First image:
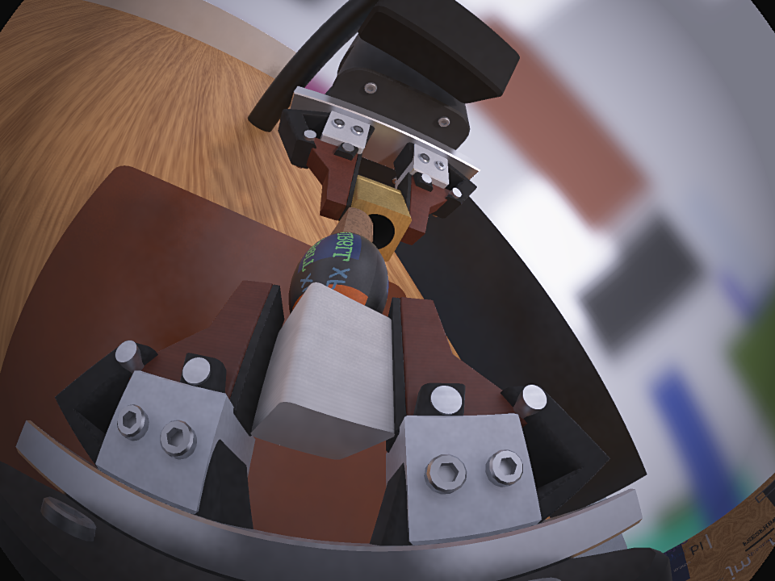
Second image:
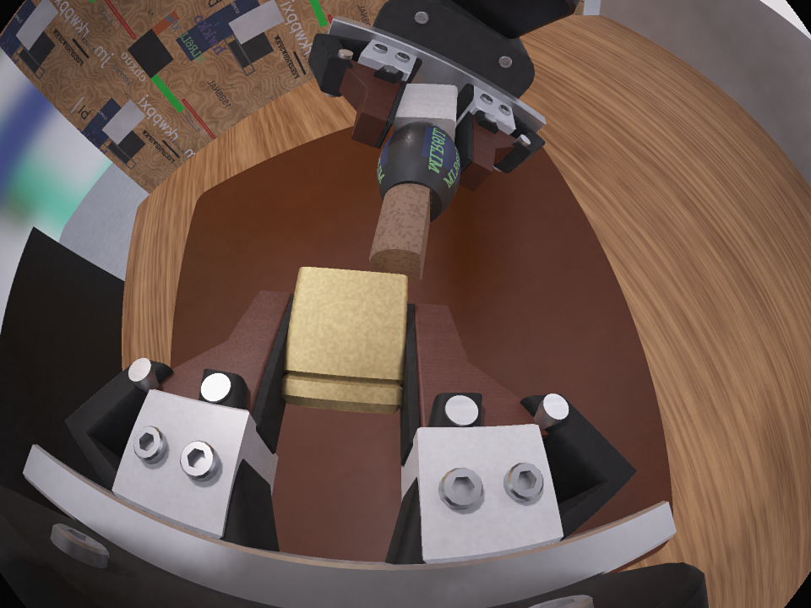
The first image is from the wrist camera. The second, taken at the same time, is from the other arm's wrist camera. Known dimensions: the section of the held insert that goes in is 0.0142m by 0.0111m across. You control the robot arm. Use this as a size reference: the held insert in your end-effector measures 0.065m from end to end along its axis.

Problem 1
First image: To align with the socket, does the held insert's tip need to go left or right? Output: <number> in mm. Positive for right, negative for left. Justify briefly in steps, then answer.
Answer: Tip at (350, 227), socket at (373, 232)
Gap along the axis ≈ 5.7 mm
Pushed straight in, it lands at (350, 218)
Its miss has a component of 21.9 px left
Scale that way ≈ 3.0 px/mm
Offset = 21.9 / 3.0 = 7.3 mm
So: 7.3
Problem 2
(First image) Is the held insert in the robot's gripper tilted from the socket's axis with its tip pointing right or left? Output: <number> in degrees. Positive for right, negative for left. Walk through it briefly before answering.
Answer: Tip at (350, 227)
50 mm back along its center line: (326, 362)
If it were straight, that would be at (355, 367)
The difference has a component of 27.8 px left
At about 5.44 px/mm, that's 27.8 / 5.44 = 5.1 mm
Its tail end leans asin(5.1 / 50) = 6° that way, so its tip points right
So: 6
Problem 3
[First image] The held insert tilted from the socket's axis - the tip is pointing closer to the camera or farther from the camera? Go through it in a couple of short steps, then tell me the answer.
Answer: Tip at (350, 227)
50 mm back along its center line: (326, 362)
If it were straight, that would be at (355, 367)
The difference has a component of 6.4 px closer to the camera
At about 3.01 px/mm, that's 6.4 / 3.01 = 2.1 mm
Its tail end leans asin(2.1 / 50) = 2° that way, so its tip points farther from the camera
So: Farther
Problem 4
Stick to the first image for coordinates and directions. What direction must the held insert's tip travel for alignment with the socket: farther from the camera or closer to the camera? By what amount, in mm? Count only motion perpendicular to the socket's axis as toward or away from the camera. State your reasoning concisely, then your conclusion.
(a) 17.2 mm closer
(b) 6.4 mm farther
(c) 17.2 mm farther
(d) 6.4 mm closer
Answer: The first image: tip at (350, 227), socket at (373, 232)
The second image: tip at (401, 266), socket at (354, 292)
Let g be the gap along the axis, d the offset away from the first image's camera, and s the offset to the right in the first image
s ≈ -7.3 mm
In the first image it looks -2.9 mm out along the axis: 0.53 g + 0.85 d + 0.06 s = -2.9
In the second image it looks 6.4 mm out along the axis: 0.92 g - 0.36 d + 0.15 s = 6.4
Solving: g = 5.6 mm, d = -6.4 mm
So: b
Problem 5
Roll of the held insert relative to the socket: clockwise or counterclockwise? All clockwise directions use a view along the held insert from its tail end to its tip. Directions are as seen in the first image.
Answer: Clockwise
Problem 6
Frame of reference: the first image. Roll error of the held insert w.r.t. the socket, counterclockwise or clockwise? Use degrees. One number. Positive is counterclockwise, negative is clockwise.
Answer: -11
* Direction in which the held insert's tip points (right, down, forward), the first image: [-0.01, -0.65, 0.76]
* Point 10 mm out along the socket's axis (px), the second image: (359, 251)
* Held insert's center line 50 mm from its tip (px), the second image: (427, 129)
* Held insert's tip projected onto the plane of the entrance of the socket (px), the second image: (400, 291)
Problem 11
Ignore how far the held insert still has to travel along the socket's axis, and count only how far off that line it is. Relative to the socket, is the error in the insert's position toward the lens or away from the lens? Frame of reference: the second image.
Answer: Toward the lens
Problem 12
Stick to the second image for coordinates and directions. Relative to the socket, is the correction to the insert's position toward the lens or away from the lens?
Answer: Away from the lens
